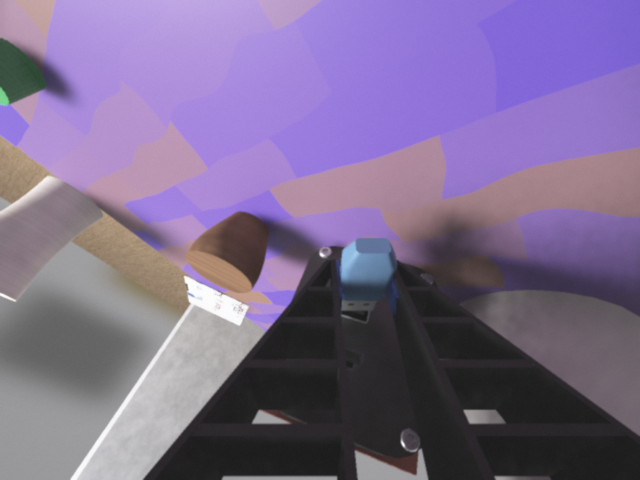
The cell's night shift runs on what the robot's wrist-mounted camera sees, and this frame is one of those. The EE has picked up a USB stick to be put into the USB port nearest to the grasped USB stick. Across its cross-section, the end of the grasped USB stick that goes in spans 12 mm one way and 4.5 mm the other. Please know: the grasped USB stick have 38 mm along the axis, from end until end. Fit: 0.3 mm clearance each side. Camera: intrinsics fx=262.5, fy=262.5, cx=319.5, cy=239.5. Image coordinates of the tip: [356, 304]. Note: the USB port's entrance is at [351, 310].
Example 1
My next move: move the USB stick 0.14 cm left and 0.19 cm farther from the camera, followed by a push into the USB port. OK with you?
Not yet. That move goes the wrong way. Twist the USB stick 19° clockwise, as seen from its rear end. Move the USB stick 0.14 cm left and 0.19 cm closer to the camera. Then slide it straight in.

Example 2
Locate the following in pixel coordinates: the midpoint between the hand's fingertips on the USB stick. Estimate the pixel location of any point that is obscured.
[360, 268]

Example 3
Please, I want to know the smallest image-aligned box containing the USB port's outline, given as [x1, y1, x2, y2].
[332, 299, 369, 322]

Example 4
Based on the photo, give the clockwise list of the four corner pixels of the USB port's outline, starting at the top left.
[336, 299], [369, 309], [366, 322], [332, 311]

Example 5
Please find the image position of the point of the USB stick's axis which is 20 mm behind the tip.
[363, 278]

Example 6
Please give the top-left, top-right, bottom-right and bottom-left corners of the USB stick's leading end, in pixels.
[339, 299], [371, 299], [373, 310], [340, 310]

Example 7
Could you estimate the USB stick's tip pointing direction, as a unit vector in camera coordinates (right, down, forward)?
[0.00, 0.59, 0.80]

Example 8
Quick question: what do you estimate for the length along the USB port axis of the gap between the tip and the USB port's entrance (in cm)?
0.20

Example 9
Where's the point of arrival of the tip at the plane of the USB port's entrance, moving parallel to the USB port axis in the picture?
[355, 307]
